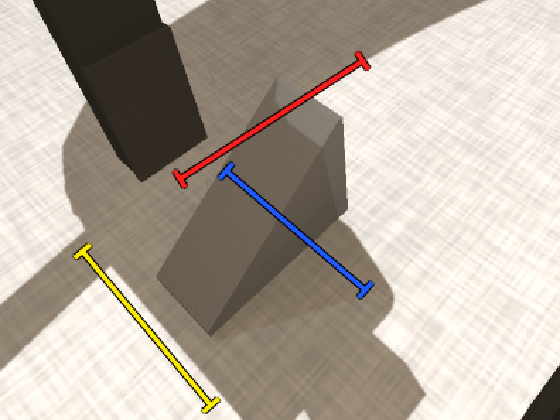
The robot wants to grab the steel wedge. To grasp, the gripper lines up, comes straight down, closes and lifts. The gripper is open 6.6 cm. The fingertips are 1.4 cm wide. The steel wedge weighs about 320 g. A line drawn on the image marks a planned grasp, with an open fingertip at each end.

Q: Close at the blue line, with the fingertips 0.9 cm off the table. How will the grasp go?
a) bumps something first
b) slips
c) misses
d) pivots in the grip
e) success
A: e
